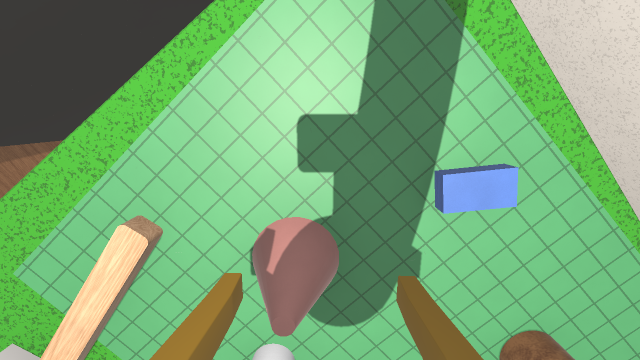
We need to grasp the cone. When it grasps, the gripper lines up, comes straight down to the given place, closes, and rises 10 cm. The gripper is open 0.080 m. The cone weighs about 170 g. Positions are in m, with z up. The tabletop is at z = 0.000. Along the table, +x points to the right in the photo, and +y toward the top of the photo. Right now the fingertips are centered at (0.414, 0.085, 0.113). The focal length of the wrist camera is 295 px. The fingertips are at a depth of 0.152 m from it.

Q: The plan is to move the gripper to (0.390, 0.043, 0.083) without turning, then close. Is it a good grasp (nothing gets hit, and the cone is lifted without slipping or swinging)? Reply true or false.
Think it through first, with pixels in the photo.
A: Open fingertips: (221, 318) and (344, 320)
Their height above the table: 0.083 m
Way in: clear.
The fingers overlap it by 0.007 m from their tips.
Width at the pads: 0.019 m
Once gripped, the pads press on it about 20° from head-on.
Weight: about 170 g
Center of mass: (292, 273), 0.000 m horizontally from the middle of where it's gripped
The pads can hold that.
Answer: true

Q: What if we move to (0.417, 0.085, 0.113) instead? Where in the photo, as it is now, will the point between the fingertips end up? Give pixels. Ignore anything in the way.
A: (324, 287)

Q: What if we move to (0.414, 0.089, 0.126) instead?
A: (319, 296)

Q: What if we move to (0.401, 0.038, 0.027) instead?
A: (304, 279)

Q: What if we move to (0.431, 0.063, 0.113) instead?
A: (351, 324)
